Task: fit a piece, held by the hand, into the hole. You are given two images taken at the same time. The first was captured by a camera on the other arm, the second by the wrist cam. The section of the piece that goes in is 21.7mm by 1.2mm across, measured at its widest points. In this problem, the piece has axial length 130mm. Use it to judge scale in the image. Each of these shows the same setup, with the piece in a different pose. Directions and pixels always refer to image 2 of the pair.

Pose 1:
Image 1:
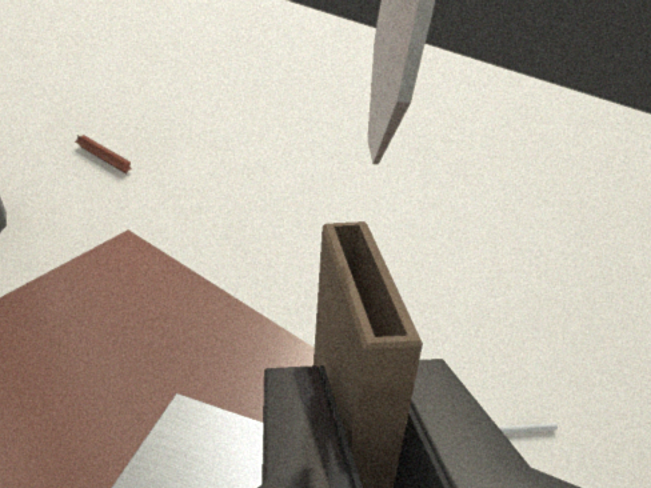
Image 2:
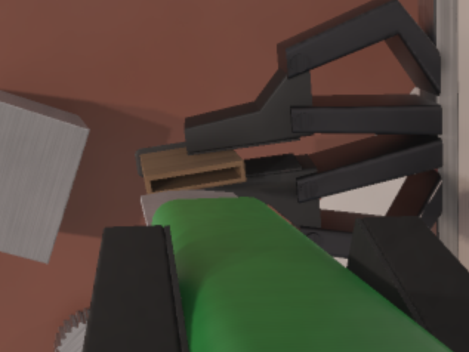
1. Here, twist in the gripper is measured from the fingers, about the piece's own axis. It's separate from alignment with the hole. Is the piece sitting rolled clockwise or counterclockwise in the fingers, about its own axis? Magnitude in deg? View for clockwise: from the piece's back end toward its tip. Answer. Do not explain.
0°
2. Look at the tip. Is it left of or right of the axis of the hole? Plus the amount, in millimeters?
Left, 4.4 mm
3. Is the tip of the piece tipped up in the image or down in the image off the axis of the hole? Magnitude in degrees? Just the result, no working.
Down, 5°
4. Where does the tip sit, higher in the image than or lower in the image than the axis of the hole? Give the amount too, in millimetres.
Lower, 0.3 mm
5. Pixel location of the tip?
[183, 191]
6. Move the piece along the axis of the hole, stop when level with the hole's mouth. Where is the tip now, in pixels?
[178, 180]

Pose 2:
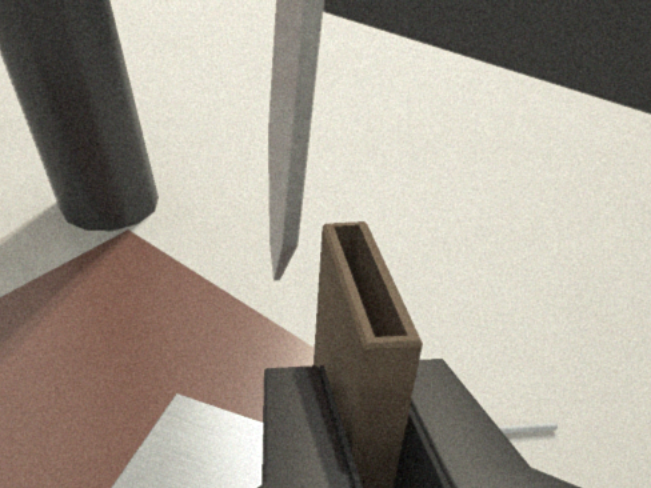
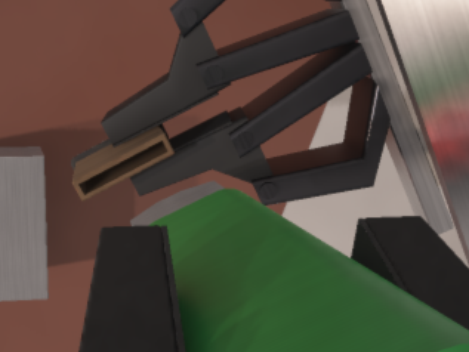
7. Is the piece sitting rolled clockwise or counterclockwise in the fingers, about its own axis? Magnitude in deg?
Counterclockwise, 24°
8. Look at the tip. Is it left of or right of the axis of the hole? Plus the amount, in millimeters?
Right, 11.0 mm
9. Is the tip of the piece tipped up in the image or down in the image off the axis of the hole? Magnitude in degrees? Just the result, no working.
Down, 4°
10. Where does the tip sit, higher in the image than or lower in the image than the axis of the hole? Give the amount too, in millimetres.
Lower, 6.6 mm
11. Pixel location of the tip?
[168, 198]
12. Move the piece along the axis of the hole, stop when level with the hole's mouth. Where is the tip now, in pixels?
[166, 193]

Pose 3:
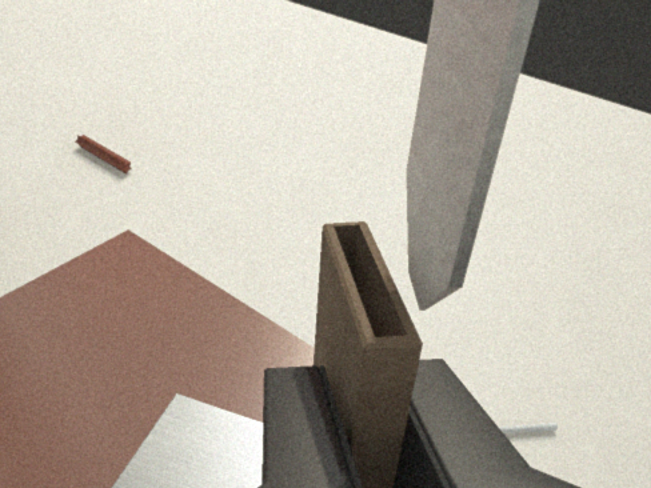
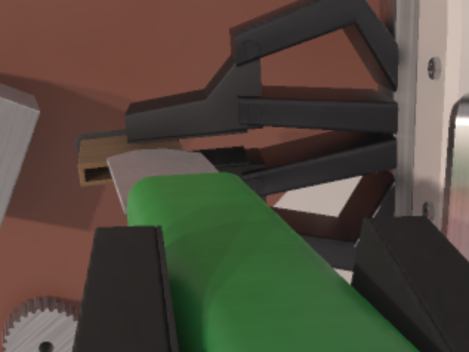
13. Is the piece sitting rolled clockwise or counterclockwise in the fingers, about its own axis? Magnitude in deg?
0°
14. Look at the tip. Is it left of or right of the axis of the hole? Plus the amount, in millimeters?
Right, 4.1 mm
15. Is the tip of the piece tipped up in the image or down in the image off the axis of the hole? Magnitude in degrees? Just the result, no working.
0°
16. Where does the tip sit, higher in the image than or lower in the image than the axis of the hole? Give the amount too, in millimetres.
Higher, 4.8 mm
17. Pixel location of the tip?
[149, 150]
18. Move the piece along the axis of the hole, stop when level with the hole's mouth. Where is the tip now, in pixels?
[149, 150]
